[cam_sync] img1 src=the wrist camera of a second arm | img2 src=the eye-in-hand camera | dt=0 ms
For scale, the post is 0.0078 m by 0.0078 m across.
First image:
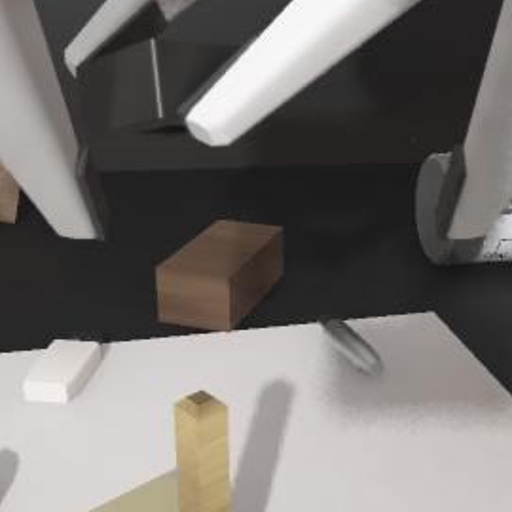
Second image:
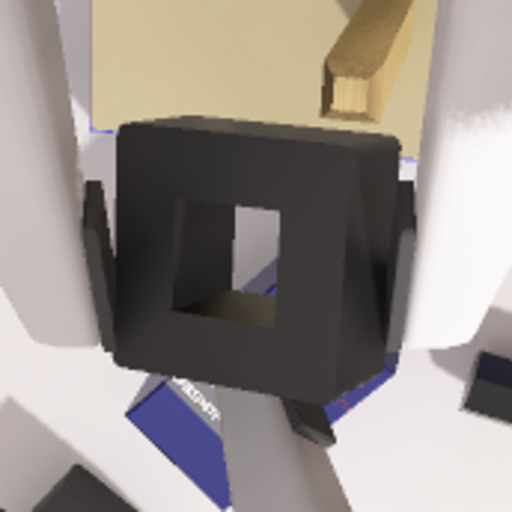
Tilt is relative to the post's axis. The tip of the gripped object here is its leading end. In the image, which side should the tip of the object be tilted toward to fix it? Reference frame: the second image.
Left
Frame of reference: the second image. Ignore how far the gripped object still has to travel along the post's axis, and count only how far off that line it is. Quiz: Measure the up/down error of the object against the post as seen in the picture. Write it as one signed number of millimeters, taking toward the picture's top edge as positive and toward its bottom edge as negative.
-2.9 mm
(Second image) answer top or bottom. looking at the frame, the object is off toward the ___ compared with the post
bottom
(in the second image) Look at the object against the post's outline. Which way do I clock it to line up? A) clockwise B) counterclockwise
A
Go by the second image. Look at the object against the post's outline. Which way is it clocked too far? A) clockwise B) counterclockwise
B
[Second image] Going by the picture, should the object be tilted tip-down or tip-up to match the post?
tip-up
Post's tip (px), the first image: (200, 397)
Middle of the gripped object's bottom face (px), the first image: (175, 129)
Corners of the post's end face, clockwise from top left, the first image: (185, 397), (202, 389), (215, 397), (198, 405)
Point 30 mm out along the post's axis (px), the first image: (194, 258)
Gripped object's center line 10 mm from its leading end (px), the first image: (169, 71)
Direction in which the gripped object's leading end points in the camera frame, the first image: [0.10, 0.99, 0.07]
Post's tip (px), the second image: (349, 94)
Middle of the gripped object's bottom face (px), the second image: (282, 244)
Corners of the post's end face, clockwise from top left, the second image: (334, 76), (367, 79), (365, 112), (332, 109)
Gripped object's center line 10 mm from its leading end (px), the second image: (236, 259)
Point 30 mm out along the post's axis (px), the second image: (319, 152)
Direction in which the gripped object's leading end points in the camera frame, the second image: [0.44, -0.23, 0.87]
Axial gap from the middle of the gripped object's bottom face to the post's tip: 54.8 mm
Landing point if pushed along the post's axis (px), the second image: (346, 116)
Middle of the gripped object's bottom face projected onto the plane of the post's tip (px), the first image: (188, 402)
